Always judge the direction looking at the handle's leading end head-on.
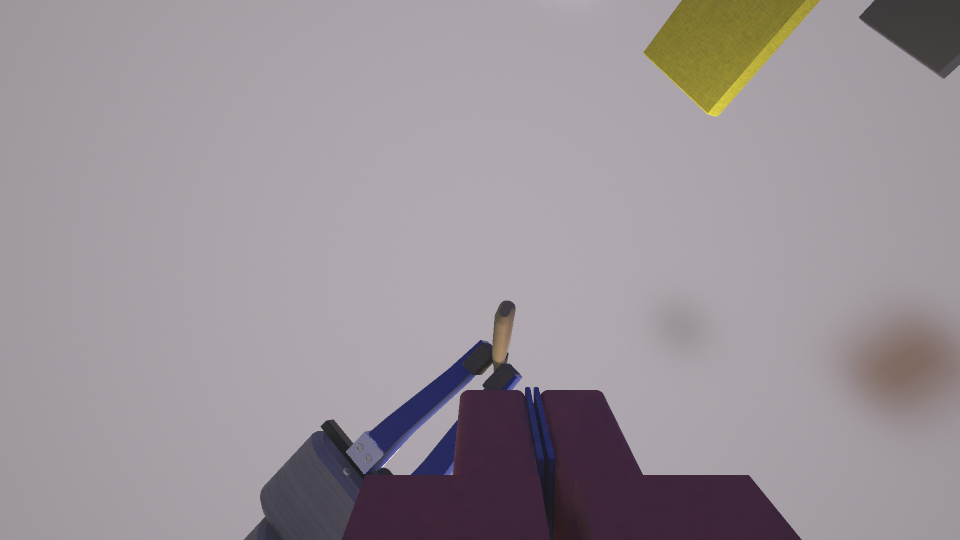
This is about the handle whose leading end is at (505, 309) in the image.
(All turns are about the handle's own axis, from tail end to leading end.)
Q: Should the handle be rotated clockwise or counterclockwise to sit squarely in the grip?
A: Clockwise

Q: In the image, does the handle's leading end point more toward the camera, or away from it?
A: Toward
